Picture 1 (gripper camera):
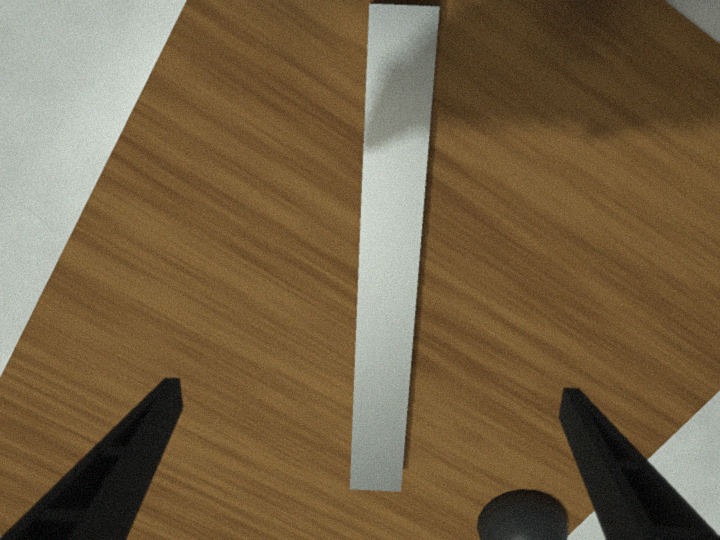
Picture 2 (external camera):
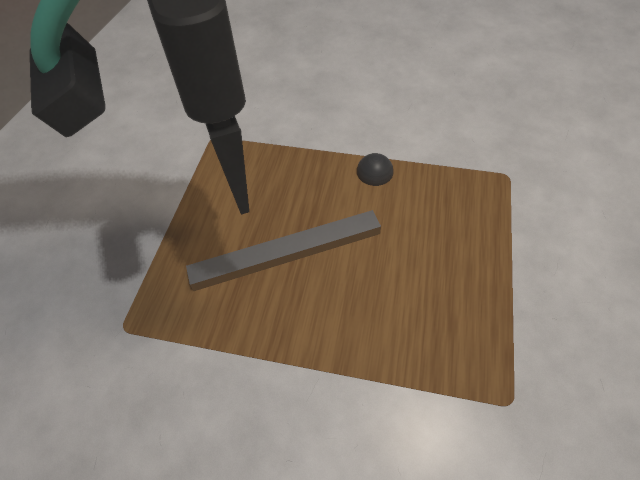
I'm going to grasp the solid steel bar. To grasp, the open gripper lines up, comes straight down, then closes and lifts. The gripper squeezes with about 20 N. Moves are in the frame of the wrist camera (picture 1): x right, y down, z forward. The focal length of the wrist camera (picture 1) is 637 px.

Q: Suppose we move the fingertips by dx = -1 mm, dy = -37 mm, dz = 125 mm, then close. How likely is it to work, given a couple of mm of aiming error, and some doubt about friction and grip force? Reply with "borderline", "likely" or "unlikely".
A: borderline
